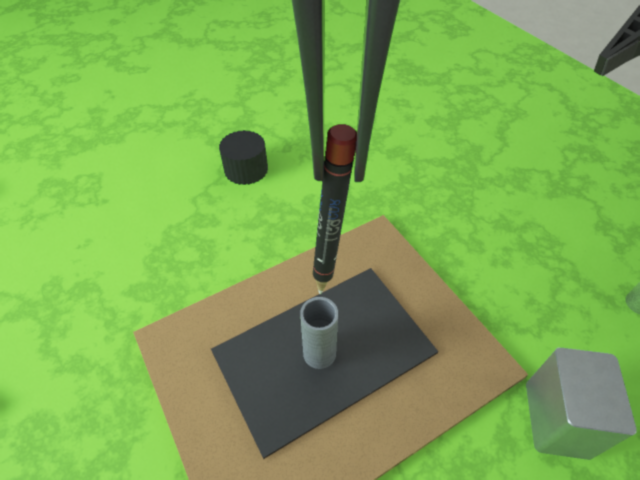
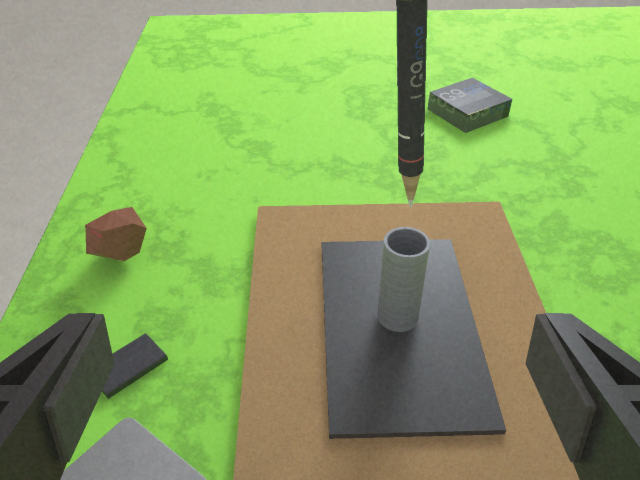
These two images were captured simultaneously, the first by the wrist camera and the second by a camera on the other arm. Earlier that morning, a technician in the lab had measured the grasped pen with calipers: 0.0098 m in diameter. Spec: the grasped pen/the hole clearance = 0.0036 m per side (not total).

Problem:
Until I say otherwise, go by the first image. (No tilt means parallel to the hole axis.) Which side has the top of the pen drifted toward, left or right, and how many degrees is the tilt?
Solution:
Right, 4°
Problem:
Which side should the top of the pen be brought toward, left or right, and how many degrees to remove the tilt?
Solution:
Left, 4°
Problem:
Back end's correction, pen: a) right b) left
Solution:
b
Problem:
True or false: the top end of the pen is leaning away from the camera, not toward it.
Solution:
False
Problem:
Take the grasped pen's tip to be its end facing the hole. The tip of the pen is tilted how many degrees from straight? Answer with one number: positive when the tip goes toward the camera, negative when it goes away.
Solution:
-4°
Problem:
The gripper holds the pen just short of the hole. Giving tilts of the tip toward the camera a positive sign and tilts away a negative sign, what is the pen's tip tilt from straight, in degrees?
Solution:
-4°
